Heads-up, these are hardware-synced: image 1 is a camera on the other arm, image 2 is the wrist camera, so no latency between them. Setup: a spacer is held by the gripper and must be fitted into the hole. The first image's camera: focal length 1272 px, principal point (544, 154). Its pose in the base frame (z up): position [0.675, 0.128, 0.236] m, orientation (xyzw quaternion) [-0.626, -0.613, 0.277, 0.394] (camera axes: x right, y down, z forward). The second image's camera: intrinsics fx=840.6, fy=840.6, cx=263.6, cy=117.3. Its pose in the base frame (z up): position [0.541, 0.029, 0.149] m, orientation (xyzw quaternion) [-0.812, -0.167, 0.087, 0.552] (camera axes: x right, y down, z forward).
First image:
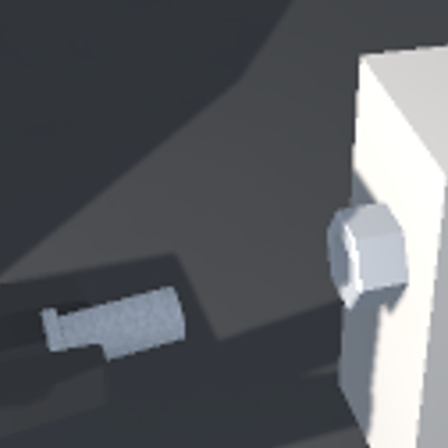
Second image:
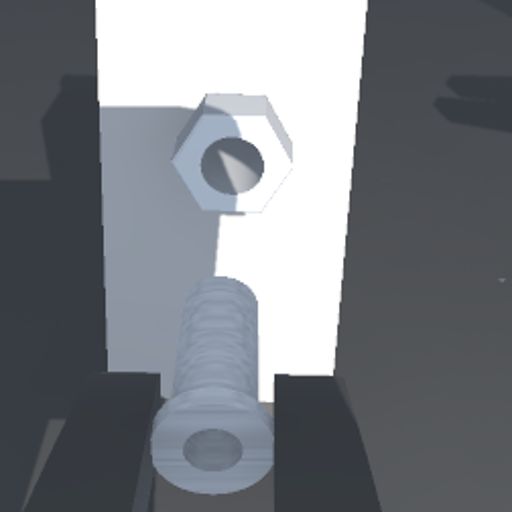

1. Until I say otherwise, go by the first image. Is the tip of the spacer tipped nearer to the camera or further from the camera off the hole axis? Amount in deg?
2° nearer
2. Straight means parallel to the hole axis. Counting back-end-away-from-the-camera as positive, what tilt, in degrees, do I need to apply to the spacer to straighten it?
-2 degrees
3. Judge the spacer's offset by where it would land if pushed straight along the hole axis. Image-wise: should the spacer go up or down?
Up
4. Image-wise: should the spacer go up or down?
Up
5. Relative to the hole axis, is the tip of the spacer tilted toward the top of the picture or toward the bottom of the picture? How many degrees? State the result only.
5° up
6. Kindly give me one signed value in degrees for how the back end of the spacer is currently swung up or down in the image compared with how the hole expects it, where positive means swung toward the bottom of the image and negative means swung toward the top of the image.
+5°
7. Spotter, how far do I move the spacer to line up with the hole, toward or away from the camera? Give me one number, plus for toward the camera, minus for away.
+2.9 mm
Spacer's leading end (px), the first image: (178, 312)
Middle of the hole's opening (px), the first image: (341, 260)
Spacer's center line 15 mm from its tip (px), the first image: (84, 338)
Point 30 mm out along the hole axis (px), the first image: (166, 293)
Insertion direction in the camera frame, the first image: [0.89, -0.14, 0.44]
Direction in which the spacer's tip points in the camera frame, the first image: [0.88, -0.23, 0.41]
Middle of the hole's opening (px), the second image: (232, 166)
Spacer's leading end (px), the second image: (219, 306)
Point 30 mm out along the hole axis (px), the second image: (220, 283)
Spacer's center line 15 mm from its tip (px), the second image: (215, 406)
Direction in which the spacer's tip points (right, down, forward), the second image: [-0.01, -0.45, 0.89]
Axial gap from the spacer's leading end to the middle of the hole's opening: 28.1 mm
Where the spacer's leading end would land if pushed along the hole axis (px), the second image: (230, 193)
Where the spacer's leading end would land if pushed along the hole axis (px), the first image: (340, 280)
